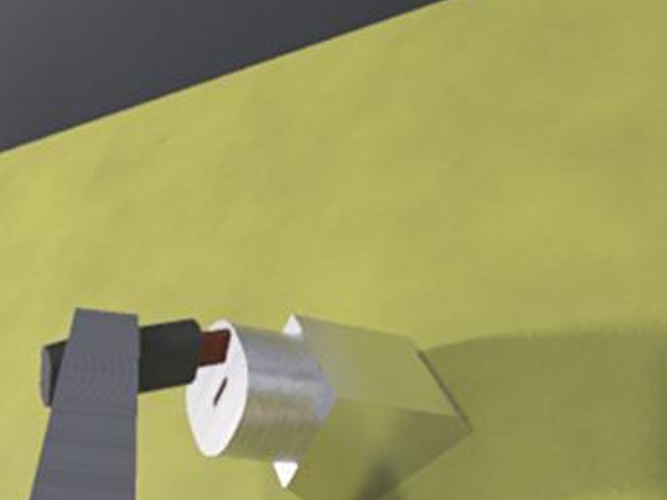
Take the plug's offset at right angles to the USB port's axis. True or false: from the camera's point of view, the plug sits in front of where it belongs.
True
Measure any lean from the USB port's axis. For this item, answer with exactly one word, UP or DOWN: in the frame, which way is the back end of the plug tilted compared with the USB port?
DOWN
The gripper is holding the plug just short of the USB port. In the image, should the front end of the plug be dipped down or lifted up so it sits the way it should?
down
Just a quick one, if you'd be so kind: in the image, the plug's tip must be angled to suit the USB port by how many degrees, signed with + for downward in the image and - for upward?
+18°
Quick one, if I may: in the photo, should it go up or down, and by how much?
Down, 10 mm
